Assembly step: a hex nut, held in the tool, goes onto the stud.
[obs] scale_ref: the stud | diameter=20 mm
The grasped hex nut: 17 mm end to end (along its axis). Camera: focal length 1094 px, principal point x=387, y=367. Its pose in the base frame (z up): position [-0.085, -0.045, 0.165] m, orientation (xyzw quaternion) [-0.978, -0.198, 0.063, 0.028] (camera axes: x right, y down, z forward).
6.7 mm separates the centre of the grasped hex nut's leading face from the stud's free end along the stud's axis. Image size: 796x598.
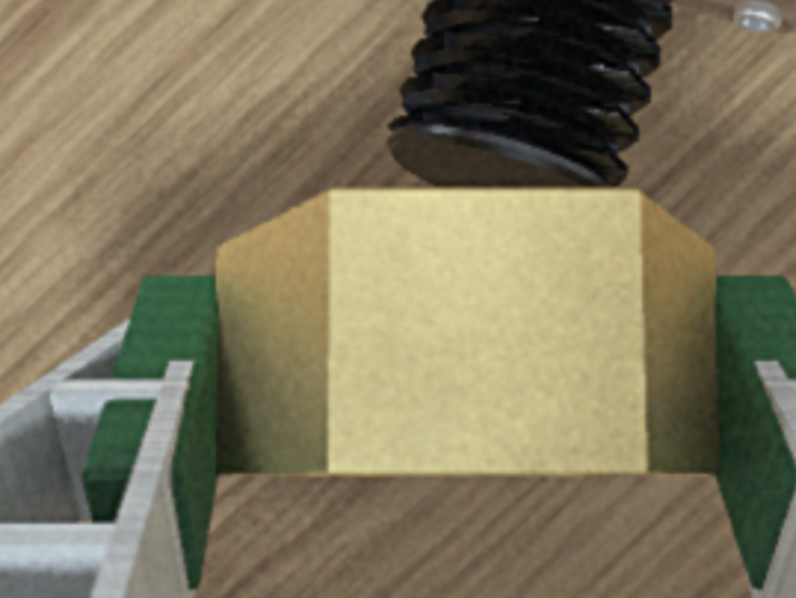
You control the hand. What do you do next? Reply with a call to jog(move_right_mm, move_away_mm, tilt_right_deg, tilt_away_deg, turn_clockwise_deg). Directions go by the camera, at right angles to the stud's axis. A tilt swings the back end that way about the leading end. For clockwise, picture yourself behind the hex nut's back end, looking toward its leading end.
jog(1.1, 6.8, -17, 3, 0)

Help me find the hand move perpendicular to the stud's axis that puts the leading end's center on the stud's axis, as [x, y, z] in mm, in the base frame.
[0.5, 0.1, -6.9]

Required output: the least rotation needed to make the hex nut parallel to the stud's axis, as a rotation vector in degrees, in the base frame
[1, 0, -17]

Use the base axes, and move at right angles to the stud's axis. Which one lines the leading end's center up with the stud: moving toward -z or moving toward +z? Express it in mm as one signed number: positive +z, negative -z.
-6.9

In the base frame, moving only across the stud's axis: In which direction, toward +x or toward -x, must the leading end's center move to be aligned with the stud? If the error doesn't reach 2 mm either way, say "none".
none
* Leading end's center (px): x=465, y=244
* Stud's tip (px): x=498, y=183
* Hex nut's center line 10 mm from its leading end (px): x=466, y=378
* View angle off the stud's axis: 77°
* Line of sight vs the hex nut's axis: 78°
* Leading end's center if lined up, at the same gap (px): x=475, y=262
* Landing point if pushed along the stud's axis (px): x=491, y=159
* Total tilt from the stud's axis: 17°
